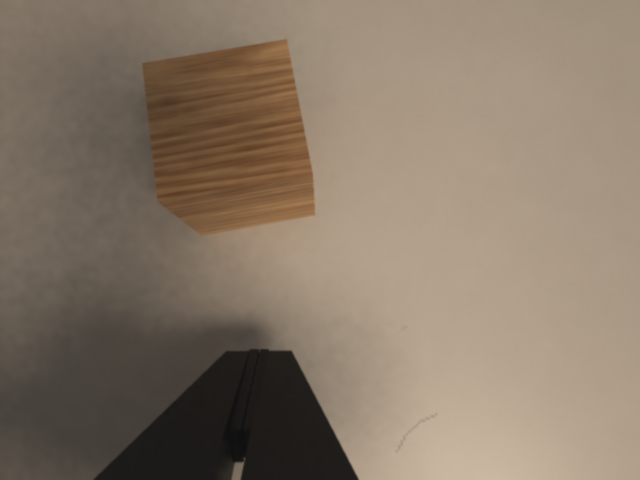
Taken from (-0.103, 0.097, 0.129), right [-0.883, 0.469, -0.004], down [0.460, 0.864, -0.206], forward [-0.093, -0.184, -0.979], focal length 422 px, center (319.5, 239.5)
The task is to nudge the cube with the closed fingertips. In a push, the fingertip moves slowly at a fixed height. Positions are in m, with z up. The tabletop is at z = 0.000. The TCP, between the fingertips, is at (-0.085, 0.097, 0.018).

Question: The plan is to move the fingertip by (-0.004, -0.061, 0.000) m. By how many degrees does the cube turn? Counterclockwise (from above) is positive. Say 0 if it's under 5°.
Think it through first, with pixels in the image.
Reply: The push goes from (260, 362) to (177, 155).
In the image, it goes mostly up.
The center of mass is at (239, 148).
The push's line passes left of the center of mass.
Pushing up, left of the center of mass, turns it clockwise.
Answer: -40

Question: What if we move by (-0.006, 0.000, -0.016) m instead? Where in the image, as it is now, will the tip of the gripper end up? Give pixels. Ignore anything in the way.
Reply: (286, 348)

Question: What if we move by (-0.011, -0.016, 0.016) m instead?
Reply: (261, 278)
